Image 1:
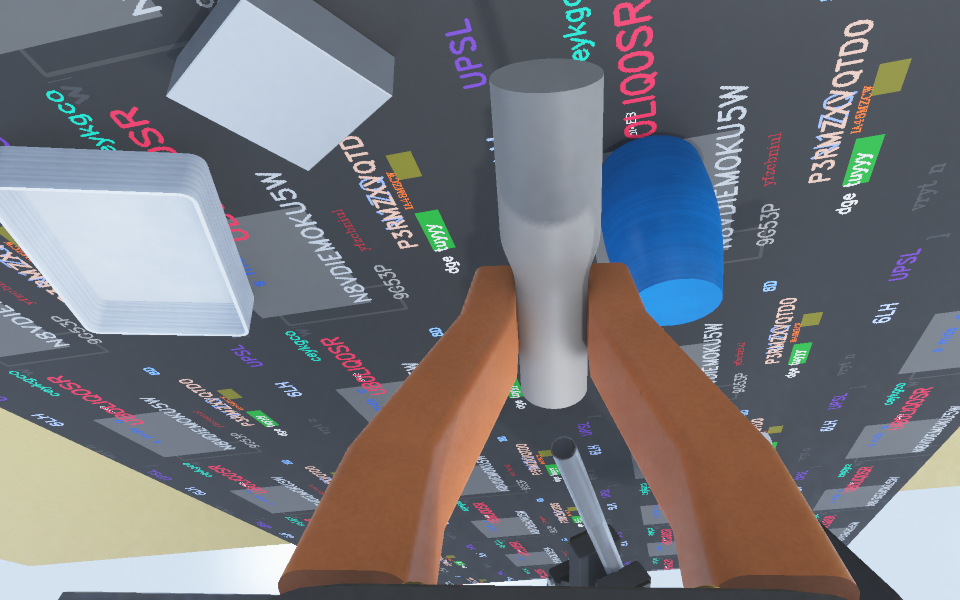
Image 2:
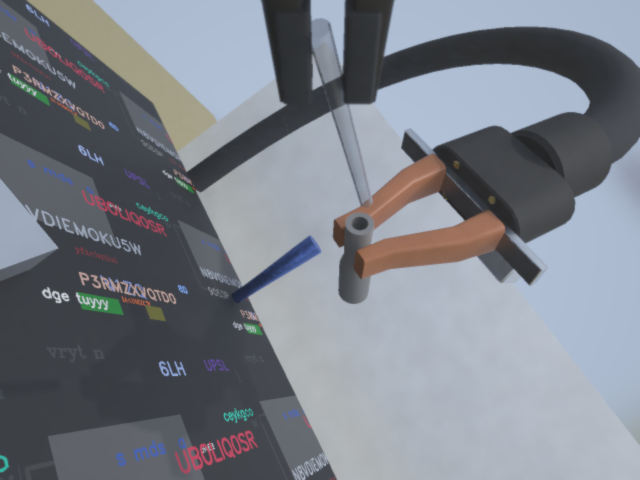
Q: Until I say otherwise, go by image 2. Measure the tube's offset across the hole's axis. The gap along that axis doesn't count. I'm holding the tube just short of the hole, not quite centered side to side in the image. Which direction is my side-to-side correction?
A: Leftward.

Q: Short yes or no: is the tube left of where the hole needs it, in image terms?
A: No

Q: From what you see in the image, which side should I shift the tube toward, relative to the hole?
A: The left

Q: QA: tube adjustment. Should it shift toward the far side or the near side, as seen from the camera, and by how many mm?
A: Far side, 1.0 mm

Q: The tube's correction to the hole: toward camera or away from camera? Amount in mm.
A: Away from camera, 1.0 mm.

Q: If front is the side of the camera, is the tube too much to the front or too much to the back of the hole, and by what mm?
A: Too much to the front, 1.0 mm.

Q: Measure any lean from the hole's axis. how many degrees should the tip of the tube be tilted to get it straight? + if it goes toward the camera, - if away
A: +19°

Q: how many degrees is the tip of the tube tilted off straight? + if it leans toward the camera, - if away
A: -19°

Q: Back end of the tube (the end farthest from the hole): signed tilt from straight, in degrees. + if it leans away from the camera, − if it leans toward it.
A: -19°

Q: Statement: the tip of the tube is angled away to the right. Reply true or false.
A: true

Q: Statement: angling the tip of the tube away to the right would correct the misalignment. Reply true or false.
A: false
